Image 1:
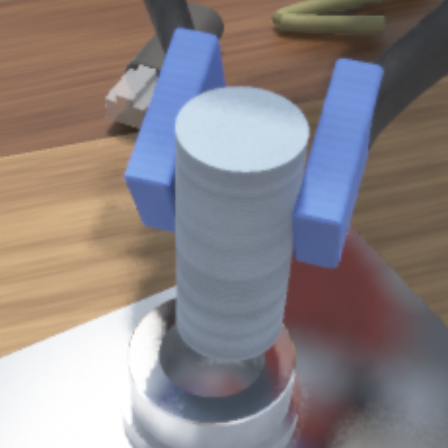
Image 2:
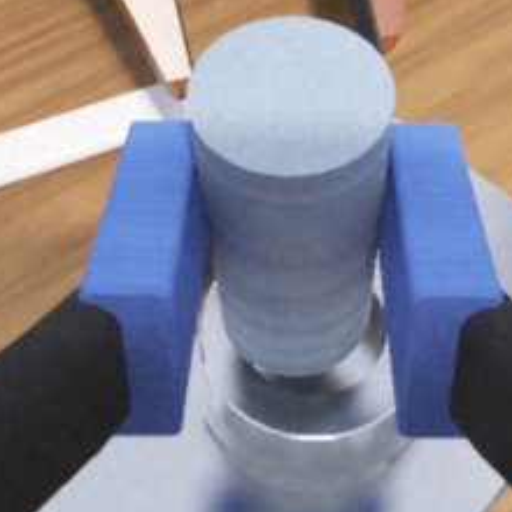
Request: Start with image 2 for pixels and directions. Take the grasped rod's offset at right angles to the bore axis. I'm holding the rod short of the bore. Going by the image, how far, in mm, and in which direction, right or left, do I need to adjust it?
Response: 2.6 mm, right
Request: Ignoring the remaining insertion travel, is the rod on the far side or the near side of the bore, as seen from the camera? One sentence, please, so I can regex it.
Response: It is on the near side.
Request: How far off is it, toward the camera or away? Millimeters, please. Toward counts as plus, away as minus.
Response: +1.7 mm
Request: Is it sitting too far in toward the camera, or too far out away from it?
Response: Too far in toward the camera
